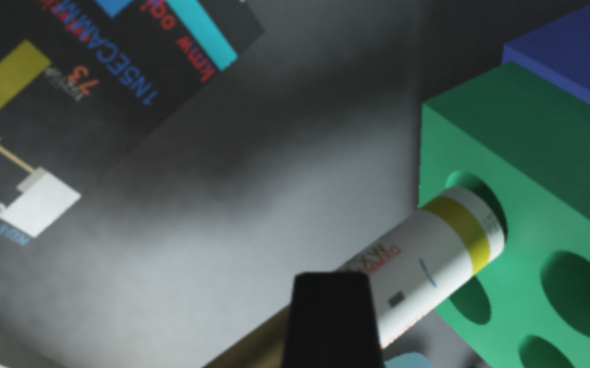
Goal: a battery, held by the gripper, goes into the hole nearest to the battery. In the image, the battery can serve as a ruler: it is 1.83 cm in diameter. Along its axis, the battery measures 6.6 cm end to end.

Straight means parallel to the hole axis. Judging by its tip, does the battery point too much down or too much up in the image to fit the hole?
up
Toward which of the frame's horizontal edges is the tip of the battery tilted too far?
Toward the top edge
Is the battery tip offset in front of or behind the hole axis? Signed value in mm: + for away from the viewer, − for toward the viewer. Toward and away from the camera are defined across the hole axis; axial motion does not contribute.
-1.1
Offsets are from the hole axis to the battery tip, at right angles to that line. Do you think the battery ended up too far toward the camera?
Yes
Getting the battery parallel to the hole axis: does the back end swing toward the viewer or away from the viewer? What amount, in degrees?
0°
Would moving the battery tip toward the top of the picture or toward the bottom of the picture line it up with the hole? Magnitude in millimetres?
up, 1.5 mm
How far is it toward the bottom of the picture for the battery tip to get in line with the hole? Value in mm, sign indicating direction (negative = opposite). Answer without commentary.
-1.5
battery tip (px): (472, 221)
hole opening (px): (475, 211)
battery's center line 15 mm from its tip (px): (422, 259)
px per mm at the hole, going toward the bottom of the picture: 4.5
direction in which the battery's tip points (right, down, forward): [0.77, -0.55, 0.32]
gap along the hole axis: 2.6 mm
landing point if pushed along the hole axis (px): (481, 215)
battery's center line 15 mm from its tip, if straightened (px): (418, 252)
